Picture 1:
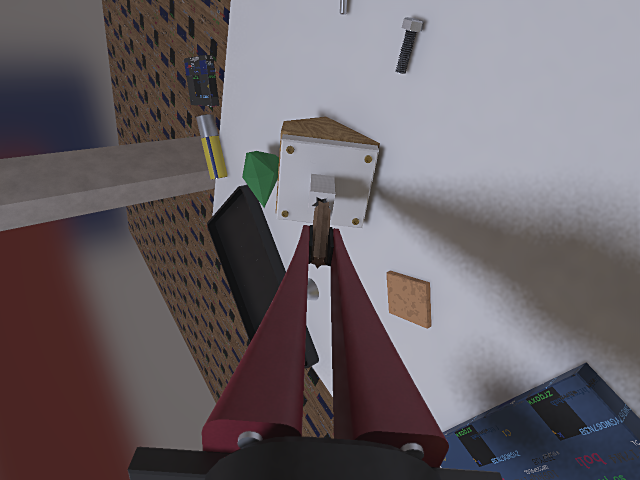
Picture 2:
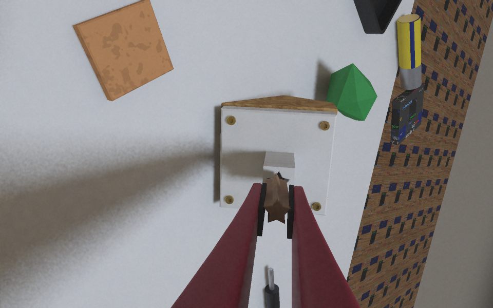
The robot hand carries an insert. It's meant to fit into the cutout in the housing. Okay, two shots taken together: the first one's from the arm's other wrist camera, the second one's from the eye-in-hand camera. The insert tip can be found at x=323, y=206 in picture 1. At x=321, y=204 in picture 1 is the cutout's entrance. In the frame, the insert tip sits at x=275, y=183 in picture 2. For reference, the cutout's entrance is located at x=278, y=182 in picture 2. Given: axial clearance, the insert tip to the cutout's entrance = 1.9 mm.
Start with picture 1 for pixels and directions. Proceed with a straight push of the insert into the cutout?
No. Tilt the insert's back end 2.9 degrees right and 8.6 degrees toward the camera, pivoting on its tip. Shift the insert 1.1 mm left. Then guide it straight in.
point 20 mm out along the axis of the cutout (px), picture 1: x=321, y=222
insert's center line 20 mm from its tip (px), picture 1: x=321, y=229
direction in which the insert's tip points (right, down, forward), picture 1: [0.06, -0.67, 0.74]
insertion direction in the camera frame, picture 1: [0.01, -0.56, 0.83]
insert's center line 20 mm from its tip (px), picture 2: x=276, y=194
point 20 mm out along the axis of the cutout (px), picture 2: x=276, y=200
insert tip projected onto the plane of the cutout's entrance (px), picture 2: x=275, y=181
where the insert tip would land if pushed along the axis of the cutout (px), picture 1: x=323, y=205
